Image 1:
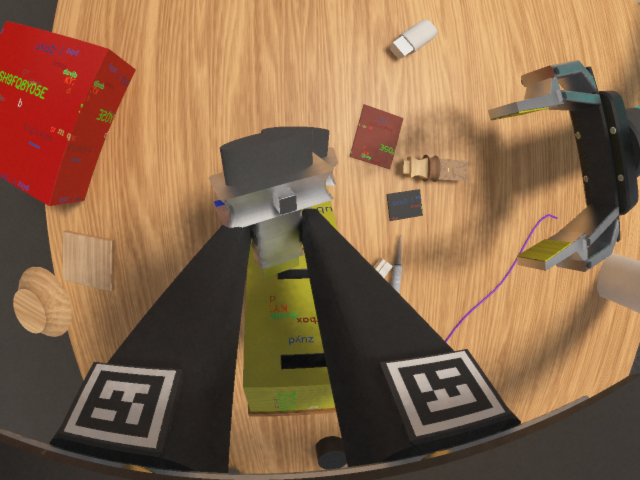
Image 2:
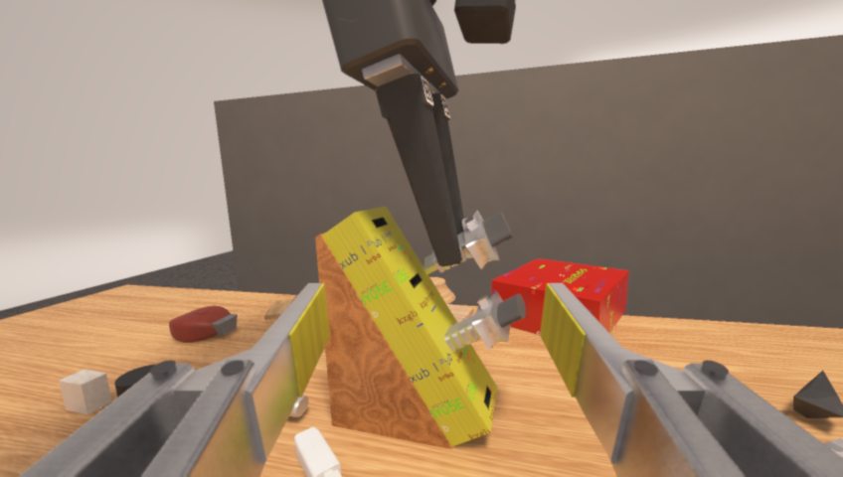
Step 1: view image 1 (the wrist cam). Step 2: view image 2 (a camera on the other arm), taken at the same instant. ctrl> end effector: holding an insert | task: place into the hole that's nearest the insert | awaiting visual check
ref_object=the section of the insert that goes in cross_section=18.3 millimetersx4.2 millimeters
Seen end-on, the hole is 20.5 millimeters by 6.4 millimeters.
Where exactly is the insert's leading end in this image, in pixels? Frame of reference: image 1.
(280,269)
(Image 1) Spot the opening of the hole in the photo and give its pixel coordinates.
(297,273)
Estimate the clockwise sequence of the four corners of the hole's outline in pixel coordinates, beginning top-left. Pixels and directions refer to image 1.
(277,269), (316,268), (318,277), (278,278)
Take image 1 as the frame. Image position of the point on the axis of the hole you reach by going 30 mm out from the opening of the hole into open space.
(299,229)
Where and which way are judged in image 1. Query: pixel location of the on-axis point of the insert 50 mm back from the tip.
(271,177)
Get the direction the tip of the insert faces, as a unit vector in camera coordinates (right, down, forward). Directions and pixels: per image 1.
[0.01, 0.80, 0.61]
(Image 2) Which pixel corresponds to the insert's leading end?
(425,266)
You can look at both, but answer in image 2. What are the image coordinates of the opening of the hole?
(415,280)
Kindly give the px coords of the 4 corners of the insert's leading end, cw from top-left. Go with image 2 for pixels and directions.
(424,258), (427,262), (426,274), (423,270)
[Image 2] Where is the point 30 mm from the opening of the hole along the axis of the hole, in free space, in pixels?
(449,261)
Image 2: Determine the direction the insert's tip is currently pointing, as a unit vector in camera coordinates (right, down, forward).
[-0.85, 0.46, 0.26]
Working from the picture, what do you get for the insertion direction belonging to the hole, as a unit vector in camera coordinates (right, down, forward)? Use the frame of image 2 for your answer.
[-0.80, 0.50, 0.32]
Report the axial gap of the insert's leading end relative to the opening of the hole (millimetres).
8.9 mm
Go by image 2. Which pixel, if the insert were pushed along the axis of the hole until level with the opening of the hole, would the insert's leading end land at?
(416,271)
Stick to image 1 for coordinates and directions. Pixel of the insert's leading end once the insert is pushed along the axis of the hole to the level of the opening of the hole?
(280,281)
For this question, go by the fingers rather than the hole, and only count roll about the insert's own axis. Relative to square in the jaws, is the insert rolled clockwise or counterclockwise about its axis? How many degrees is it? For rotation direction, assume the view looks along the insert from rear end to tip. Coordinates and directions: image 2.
Counterclockwise, 22°
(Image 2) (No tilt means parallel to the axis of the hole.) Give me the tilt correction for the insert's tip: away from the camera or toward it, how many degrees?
Away from the camera, 4°
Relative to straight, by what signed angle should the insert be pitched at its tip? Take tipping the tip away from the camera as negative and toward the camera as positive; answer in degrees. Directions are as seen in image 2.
-4°
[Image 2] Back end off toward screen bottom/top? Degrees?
Toward screen bottom, 3°
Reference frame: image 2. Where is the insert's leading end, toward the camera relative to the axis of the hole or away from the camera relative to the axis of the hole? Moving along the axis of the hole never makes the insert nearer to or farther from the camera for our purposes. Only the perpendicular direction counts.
Away
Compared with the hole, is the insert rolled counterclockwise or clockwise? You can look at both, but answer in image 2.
Counterclockwise
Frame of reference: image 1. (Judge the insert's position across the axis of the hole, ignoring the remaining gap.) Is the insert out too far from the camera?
No
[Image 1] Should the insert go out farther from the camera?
Yes
